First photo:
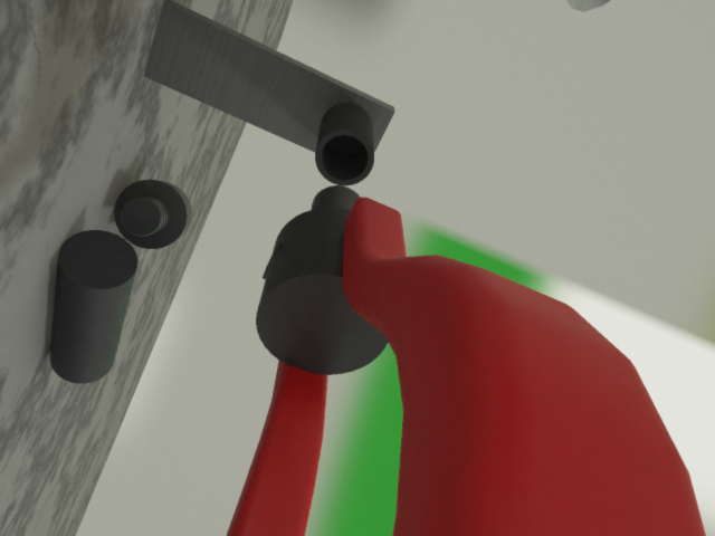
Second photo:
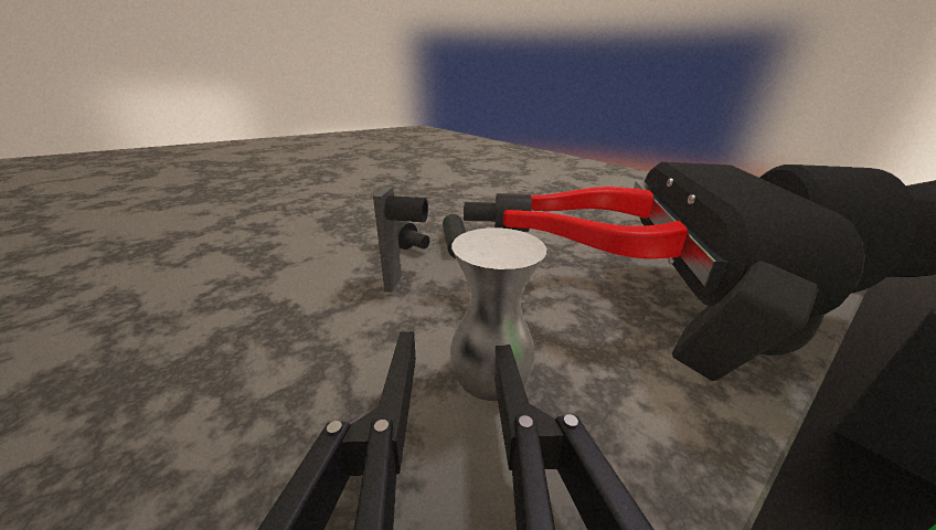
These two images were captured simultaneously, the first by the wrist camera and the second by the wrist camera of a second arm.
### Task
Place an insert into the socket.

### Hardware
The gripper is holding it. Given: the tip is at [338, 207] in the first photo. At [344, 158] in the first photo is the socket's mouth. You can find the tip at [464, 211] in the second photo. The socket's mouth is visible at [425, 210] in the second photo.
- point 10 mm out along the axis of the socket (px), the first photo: [343, 172]
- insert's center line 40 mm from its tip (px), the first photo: [324, 320]
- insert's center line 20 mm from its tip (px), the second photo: [494, 212]
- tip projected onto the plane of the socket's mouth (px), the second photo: [426, 208]
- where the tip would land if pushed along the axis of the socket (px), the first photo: [341, 167]
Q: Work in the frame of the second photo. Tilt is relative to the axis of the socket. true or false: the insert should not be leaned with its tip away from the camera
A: false
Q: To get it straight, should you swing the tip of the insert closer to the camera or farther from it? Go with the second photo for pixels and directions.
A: farther
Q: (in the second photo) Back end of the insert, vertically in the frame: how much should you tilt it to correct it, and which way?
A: 2°, down
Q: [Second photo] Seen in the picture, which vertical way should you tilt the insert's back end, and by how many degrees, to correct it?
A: Down, 2°
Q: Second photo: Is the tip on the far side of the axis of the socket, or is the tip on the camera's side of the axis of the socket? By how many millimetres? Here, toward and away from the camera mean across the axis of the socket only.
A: far side, 2.5 mm
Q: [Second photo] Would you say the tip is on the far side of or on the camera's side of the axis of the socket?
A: far side
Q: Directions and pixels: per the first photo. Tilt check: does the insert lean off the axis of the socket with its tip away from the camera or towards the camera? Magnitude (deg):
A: towards, 6°
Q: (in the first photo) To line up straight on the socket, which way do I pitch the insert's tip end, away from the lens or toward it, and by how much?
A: Away from the lens, 6°
